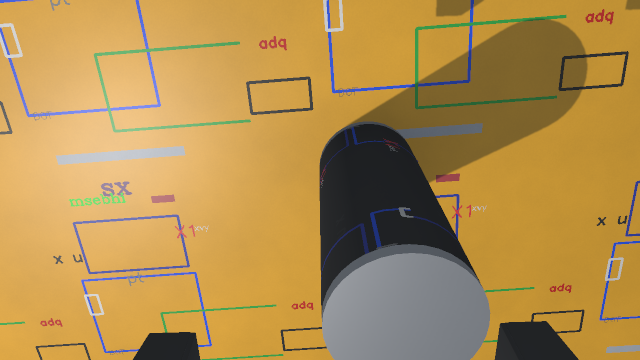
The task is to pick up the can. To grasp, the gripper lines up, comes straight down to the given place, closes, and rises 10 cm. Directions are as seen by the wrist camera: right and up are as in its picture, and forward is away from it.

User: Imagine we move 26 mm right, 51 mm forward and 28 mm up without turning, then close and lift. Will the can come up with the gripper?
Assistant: No.

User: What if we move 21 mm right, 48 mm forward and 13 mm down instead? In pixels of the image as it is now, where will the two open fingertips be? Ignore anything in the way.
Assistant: (300, 342) and (509, 335)

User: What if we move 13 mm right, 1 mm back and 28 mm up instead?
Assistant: (255, 235) and (555, 225)
